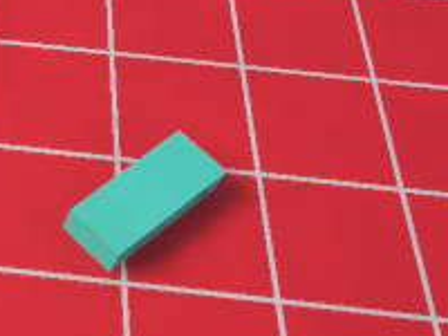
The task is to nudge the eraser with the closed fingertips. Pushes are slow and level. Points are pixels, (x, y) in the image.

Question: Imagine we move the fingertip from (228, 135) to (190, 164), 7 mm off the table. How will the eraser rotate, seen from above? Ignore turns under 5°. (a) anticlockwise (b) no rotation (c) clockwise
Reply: b
